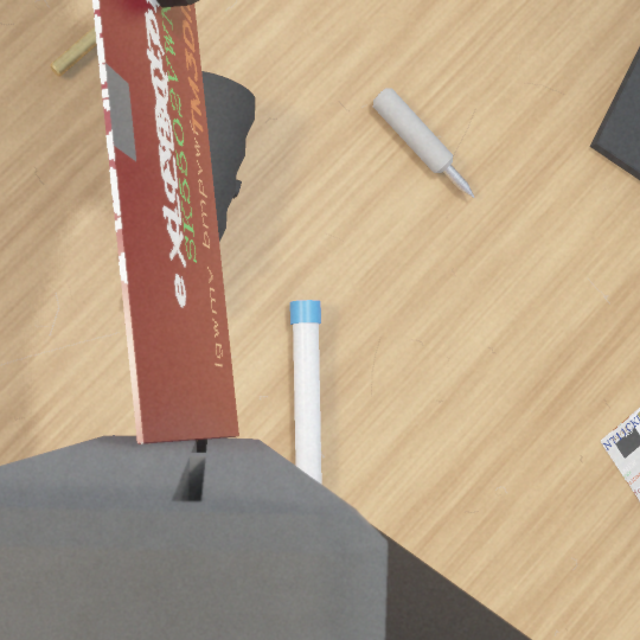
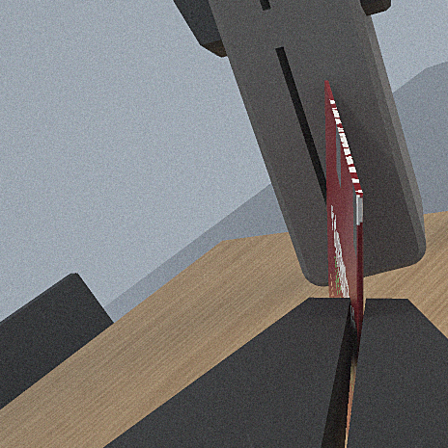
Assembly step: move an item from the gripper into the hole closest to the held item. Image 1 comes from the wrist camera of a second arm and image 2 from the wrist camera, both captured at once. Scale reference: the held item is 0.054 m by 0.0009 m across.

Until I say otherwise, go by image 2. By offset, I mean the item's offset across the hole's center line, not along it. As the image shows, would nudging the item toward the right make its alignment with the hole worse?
Yes
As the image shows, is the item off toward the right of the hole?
Yes
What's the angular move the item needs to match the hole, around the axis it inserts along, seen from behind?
16 degrees counterclockwise
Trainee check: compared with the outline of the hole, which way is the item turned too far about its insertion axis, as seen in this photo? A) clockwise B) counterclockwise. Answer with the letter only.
A
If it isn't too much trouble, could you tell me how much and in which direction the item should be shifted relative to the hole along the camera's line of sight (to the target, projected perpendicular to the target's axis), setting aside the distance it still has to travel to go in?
7 mm toward the camera
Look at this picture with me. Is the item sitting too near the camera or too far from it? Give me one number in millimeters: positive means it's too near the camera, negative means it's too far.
-7 mm
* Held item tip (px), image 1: (196, 439)
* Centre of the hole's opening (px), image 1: (200, 444)
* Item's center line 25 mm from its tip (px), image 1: (181, 291)
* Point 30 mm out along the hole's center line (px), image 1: (205, 254)
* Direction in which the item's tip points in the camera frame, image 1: [0.10, 0.99, -0.02]
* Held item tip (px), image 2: (328, 190)
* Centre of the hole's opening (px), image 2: (315, 159)
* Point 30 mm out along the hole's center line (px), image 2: (301, 197)
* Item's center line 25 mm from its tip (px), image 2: (334, 226)
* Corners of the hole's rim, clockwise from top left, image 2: (275, 50), (283, 48), (350, 257), (343, 259)
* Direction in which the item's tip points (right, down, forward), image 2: [-0.13, -0.37, 0.92]
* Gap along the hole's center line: 0 mm
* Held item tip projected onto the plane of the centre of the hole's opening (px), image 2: (328, 190)
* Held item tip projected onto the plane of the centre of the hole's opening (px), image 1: (196, 442)
